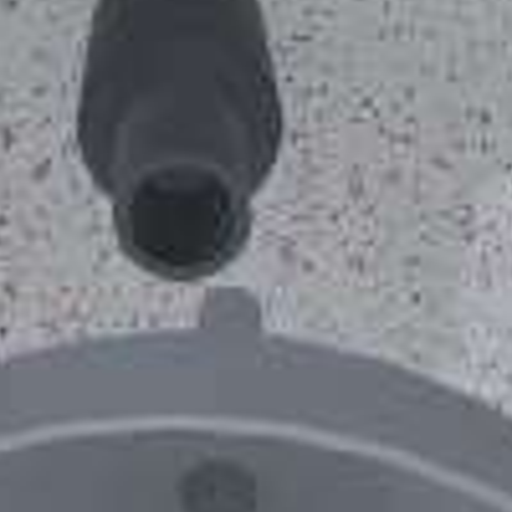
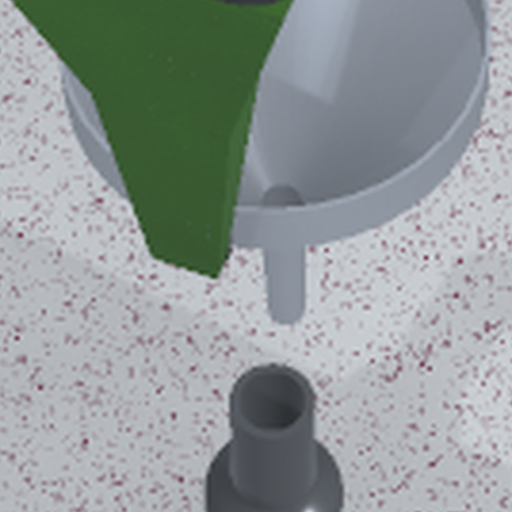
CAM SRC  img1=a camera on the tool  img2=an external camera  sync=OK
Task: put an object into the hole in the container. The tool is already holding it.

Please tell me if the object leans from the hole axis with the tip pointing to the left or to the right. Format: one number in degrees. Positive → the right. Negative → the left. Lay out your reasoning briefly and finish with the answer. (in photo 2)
Tip at [286, 309]
50 mm back along its center line: [279, 151]
If it were straight, that would be at [285, 136]
The difference has a component of 6.0 px to the left
At about 6.34 px/mm, that's 6.0 / 6.34 = 0.9 mm
Its back end leans asin(0.9 / 50) = 1° that way, so its tip points to the right
So: 1
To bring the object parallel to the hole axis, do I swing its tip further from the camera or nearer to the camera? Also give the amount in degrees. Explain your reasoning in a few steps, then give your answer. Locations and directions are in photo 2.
If it were straight, the object would be seen about 33° from end-on
It's seen about 30° from end-on
Its back end leans 33 - 30 = 3° nearer to the camera, so its tip points further from the camera
So: nearer, 3°
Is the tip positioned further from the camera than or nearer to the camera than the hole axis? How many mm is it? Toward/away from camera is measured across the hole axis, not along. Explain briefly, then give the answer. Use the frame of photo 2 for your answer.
Photo 2: tip at [286, 309], hole at [272, 400]
Photo 1: tip at [230, 315], hole at [182, 217]
Let g be the gap along the axis, d the offset away from photo 2's camera, and s the offset to the right in photo 2
s ≈ 2.7 mm
In photo 2 it looks 15.5 mm out along the axis: 0.51 g + 0.86 d = 15.5
In photo 1 it looks 4.4 mm across the axis (right is positive): 0.94 d + 0.35 s = 4.4
Solving: g = 24.2 mm, d = 3.7 mm
So: further, 3.7 mm
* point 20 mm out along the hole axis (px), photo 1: [184, 288]
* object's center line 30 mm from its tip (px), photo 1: [221, 463]
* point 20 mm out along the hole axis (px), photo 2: [271, 340]
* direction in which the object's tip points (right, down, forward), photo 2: [0.04, 0.61, 0.79]
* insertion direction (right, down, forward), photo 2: [0.02, 0.65, 0.76]
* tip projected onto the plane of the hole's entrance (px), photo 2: [287, 382]
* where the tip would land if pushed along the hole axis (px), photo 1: [222, 226]
